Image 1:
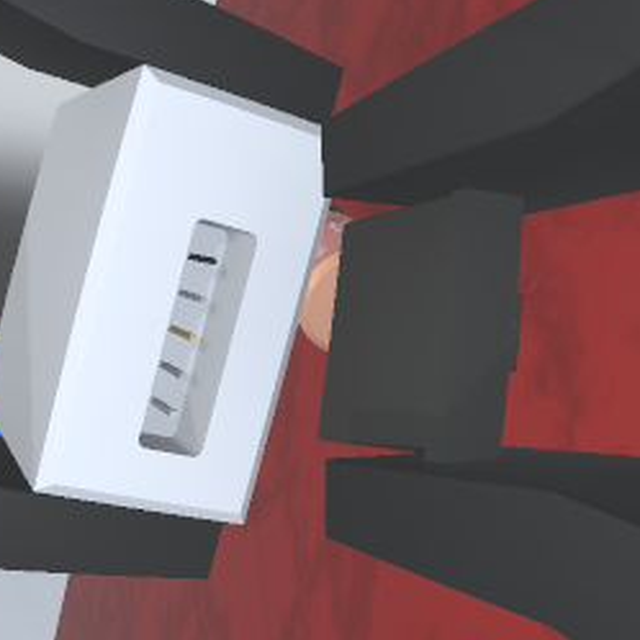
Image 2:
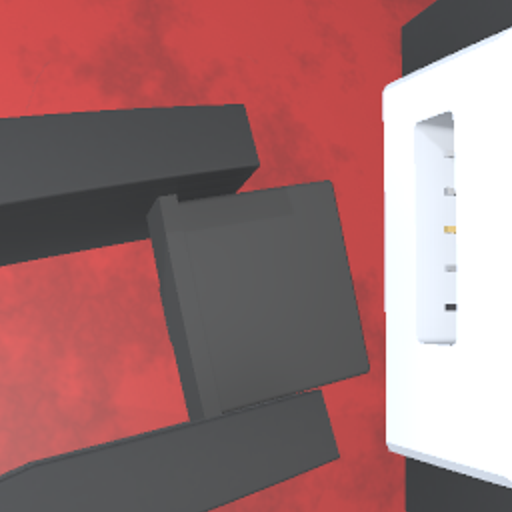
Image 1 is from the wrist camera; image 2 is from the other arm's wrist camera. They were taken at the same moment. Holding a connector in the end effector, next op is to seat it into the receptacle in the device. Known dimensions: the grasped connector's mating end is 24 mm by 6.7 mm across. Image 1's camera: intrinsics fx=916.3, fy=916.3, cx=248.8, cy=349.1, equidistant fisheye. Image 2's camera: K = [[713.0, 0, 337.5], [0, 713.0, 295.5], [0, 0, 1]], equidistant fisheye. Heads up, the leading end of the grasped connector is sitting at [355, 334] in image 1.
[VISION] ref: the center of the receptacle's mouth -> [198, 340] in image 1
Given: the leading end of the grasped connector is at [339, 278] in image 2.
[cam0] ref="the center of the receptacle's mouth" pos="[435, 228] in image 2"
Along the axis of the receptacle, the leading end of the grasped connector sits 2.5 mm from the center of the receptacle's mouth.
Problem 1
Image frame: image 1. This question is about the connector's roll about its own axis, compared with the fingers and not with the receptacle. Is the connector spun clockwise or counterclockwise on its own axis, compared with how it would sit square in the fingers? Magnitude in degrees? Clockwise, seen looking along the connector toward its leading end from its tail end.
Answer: 9 degrees clockwise
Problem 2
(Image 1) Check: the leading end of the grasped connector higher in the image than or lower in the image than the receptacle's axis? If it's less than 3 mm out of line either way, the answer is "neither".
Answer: Higher
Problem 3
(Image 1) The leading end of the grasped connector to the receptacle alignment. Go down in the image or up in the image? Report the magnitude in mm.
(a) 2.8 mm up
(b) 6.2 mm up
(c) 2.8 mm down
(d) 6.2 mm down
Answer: d
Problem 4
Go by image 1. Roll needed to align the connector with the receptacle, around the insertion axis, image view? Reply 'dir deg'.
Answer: cw 3
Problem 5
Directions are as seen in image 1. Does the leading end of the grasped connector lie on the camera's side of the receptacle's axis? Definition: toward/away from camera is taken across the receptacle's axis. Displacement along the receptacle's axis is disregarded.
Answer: No
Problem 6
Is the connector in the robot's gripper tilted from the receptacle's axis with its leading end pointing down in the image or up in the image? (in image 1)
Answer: Down
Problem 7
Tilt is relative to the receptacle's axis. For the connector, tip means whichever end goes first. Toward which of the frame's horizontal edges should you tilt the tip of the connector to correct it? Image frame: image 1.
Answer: Toward the top edge
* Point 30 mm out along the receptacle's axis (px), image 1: [335, 401]
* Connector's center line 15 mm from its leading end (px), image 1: [439, 327]
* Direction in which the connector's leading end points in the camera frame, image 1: [-0.44, 0.03, 0.90]
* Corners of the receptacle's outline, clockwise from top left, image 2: [413, 123], [453, 109], [457, 346], [416, 342]
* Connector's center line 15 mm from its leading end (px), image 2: [227, 302]
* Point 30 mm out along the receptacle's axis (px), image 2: [155, 214]
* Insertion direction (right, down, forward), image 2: [0.88, 0.00, 0.48]
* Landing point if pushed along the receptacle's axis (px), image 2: [357, 278]
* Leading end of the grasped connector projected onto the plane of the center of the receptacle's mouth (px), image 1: [344, 331]
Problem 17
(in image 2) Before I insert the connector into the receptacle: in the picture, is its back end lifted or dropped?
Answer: Dropped
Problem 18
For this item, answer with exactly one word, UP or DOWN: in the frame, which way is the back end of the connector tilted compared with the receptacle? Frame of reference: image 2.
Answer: DOWN
